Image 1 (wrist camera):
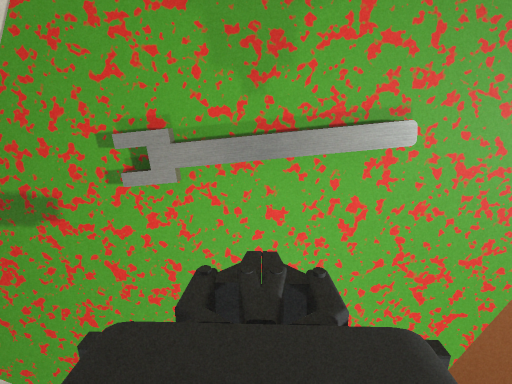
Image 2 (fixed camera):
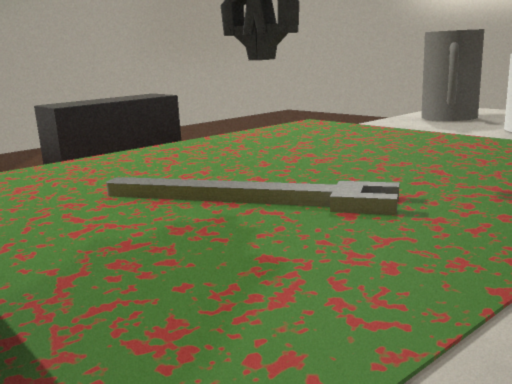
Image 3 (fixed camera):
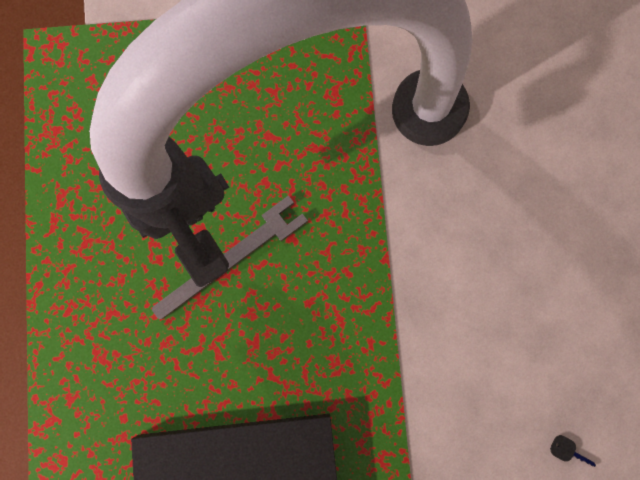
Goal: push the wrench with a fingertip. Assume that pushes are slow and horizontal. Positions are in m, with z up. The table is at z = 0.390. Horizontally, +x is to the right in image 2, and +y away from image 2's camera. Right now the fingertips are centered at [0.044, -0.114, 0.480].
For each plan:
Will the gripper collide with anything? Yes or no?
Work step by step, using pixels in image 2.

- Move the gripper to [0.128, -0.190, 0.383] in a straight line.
Path of the gripper's tip: [262, 59] to [408, 218]
Height above the table: 0.090 m to -0.007 m
After 0.124 m, a finger hits the wrench at [392, 187].
Answer: Yes
